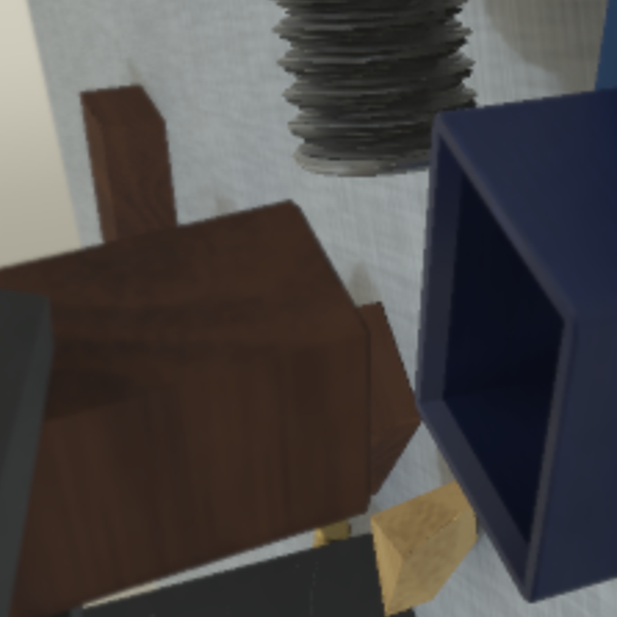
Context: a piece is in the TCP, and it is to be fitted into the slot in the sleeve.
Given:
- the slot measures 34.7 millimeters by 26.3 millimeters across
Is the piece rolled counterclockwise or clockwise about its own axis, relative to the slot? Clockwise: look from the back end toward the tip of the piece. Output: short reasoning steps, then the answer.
Across its tip, its midline runs from x=304, y=301 to x=370, y=422
Matched to the slot, that would run from x=304, y=306 to x=370, y=417
So it's rolled about 4° clockwise
Answer: clockwise
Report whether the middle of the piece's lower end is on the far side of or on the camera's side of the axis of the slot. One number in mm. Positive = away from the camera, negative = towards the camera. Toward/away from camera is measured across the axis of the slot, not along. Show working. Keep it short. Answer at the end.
Tip at x=336, y=360, slot at x=482, y=367
Gap along the axis ≈ 16.2 mm
Pushed straight in, it lands at x=487, y=328
Its miss has a component of 13.4 px towards the camera
Scale that way ≈ 3.3 px/mm
Offset = 13.4 / 3.3 = 4.1 mm
Answer: -4.1
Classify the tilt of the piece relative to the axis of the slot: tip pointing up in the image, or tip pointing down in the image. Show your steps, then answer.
Tip at x=336, y=360
20 mm back along its center line: x=133, y=417
If it were straight, that would be at x=130, y=403
The difference has a component of 13.9 px down in the image
At about 10.78 px/mm, that's 13.9 / 10.78 = 1.3 mm
Its back end leans asin(1.3 / 20) = 4° that way, so its tip points up in the image
Answer: up
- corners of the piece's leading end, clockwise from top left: x=300, y=207, x=370, y=331, x=370, y=502, x=308, y=384
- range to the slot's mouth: 17.1 cm
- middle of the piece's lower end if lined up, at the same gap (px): x=335, y=400
